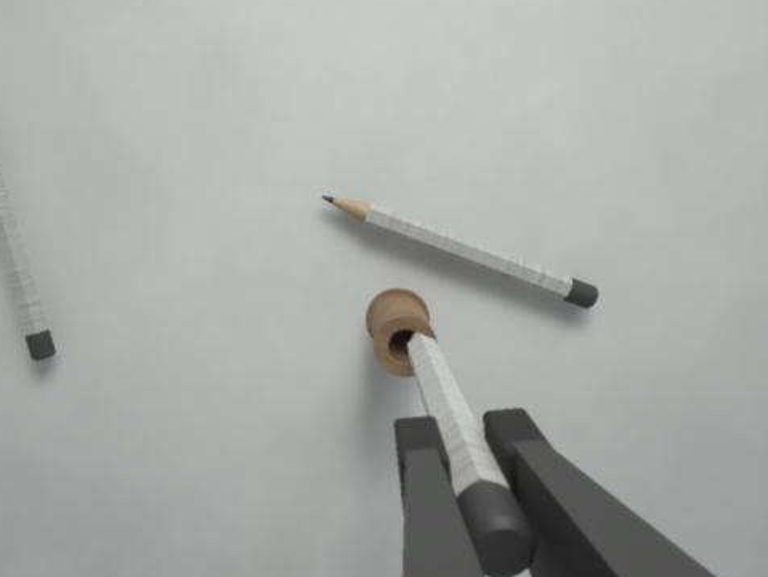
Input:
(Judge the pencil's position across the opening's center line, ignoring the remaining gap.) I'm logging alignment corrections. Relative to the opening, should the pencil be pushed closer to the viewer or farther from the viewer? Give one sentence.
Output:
It should be pushed farther from the viewer.
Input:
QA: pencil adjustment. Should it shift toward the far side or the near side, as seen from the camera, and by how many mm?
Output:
Far side, 4 mm
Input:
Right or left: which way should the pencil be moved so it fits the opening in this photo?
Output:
left
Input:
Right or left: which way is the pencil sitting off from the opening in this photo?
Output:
right
